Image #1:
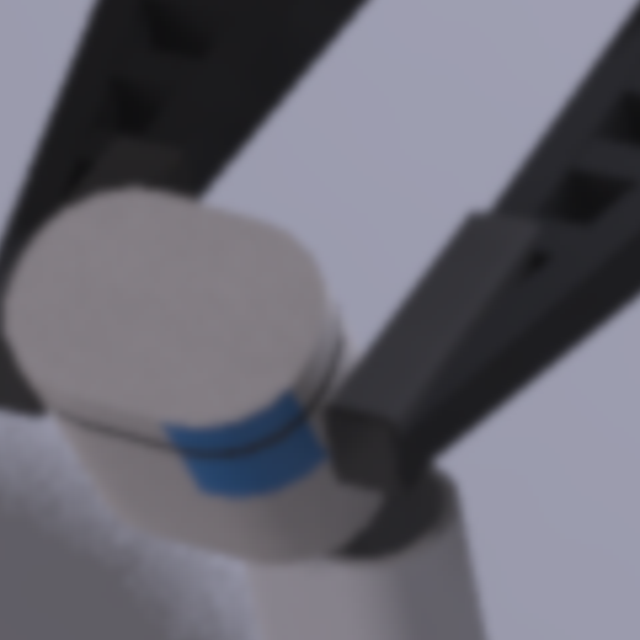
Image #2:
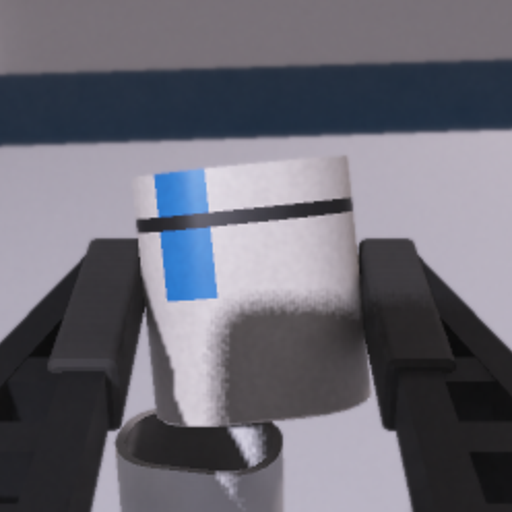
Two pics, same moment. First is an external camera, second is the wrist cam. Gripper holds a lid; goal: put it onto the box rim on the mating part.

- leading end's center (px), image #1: (246, 451)
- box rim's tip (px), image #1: (344, 495)
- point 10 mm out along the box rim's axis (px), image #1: (323, 395)
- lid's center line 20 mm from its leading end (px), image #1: (179, 331)
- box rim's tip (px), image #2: (199, 439)
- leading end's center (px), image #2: (263, 404)
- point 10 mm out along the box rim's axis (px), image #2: (195, 351)
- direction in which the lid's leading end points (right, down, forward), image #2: [0.10, 0.99, 0.02]
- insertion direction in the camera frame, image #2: [0.02, 0.94, 0.35]
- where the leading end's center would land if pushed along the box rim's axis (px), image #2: (264, 432)
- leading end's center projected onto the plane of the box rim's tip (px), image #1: (253, 485)
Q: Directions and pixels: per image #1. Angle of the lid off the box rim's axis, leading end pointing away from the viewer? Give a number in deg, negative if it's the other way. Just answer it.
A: +19
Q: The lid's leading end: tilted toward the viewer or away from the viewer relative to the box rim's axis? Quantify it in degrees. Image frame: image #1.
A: away, 19 deg
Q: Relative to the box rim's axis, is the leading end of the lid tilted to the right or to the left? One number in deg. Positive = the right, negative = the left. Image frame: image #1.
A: +7
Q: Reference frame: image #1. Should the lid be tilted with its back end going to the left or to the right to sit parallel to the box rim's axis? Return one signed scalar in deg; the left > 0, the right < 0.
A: -7
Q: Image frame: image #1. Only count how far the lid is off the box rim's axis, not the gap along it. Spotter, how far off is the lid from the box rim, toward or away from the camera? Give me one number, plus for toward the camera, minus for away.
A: -3 mm
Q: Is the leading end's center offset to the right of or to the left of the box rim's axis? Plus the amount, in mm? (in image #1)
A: left, 6 mm
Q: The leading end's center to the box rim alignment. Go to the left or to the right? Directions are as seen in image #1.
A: right
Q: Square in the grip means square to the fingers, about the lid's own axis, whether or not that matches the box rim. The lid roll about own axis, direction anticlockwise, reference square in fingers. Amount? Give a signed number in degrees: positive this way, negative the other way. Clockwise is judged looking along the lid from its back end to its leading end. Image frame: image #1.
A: -1
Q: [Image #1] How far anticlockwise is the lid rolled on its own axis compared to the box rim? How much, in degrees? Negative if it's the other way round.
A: +12
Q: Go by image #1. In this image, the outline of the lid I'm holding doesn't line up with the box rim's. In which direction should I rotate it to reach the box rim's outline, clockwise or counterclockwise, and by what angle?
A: Clockwise, 12°.
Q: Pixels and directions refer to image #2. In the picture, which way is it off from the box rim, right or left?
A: right
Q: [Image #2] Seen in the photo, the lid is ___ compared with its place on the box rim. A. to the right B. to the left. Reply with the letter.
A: A
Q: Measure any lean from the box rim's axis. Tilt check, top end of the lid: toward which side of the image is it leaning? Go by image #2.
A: Left
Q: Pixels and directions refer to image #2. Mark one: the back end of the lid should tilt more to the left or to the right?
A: right
